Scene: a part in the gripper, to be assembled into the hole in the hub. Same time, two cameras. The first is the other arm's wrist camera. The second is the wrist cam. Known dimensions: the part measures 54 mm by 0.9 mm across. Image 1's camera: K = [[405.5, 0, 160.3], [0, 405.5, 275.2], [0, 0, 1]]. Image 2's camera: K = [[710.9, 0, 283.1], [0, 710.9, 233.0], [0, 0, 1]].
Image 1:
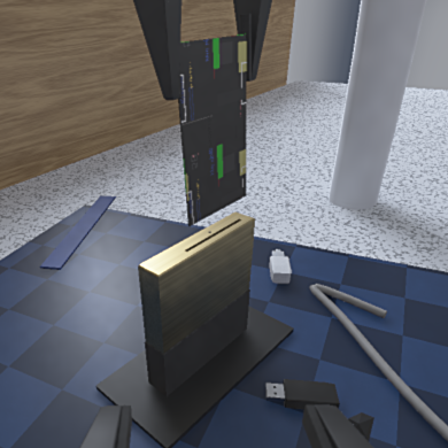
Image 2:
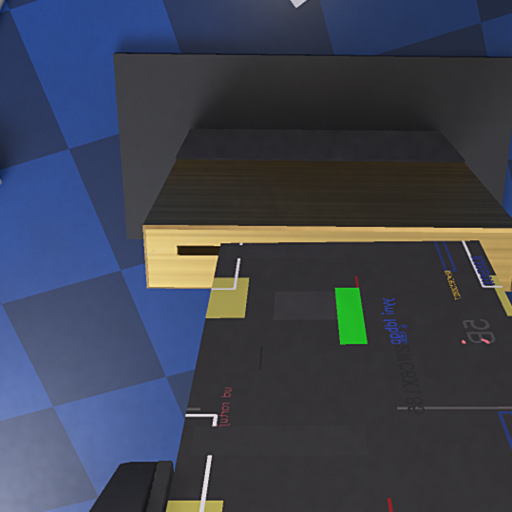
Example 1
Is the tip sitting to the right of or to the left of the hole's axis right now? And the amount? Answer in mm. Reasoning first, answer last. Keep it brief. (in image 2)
Tip at x=349, y=243, hole at x=288, y=251
Gap along the axis ≈ 25.2 mm
Pushed straight in, it lands at x=340, y=203
Its miss has a component of 56.4 px to the right
Scale that way ≈ 4.07 px/mm
Offset = 56.4 / 4.07 = 13.9 mm
Answer: Right, 13.9 mm
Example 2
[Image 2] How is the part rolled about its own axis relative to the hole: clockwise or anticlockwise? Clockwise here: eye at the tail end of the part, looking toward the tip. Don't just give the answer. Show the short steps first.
Across its tip, its midline runs from x=227, y=244 to x=472, y=242
Matched to the hole, that would run from x=227, y=241 to x=471, y=245
So it's rolled about 2° anticlockwise
Answer: Anticlockwise
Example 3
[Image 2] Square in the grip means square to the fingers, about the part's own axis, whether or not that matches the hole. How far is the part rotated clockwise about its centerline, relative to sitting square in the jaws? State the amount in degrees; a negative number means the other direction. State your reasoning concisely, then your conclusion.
Across its tip, its midline runs from x=227, y=244 to x=472, y=242
Square in the fingers, that would run from x=227, y=244 to x=472, y=242
So it's rolled about 0°
Answer: 0
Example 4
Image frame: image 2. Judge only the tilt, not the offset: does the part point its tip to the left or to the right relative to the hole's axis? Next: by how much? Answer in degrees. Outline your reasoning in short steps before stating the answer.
Tip at x=349, y=243
50 mm back along its center line: x=371, y=401
If it were straight, that would be at x=379, y=375
The difference has a component of 9.2 px to the left
At about 6.88 px/mm, that's 9.2 / 6.88 = 1.3 mm
Its tail end leans asin(1.3 / 50) = 1° that way, so its tip points to the right
Answer: Right, 1°
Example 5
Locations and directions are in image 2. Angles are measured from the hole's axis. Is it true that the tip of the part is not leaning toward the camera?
No
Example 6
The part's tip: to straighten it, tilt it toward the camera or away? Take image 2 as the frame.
Away, by 5°.
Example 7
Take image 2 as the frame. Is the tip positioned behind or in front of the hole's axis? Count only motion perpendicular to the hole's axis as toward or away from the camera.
In front
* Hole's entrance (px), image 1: x=214, y=234
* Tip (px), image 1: x=219, y=210
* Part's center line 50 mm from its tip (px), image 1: x=215, y=118
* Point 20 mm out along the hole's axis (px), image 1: x=215, y=205
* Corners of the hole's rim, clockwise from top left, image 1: x=184, y=250, x=239, y=218, x=242, y=219, x=187, y=252
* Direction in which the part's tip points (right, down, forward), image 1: [0.11, 0.86, 0.49]
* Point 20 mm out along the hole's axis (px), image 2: x=289, y=286
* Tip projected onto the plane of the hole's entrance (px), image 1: x=218, y=248
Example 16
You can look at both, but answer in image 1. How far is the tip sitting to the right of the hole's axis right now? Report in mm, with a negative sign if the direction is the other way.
2.4
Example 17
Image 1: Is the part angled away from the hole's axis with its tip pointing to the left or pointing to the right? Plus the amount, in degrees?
Right, 4°
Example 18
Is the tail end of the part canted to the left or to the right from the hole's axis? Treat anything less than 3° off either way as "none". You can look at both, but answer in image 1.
Left
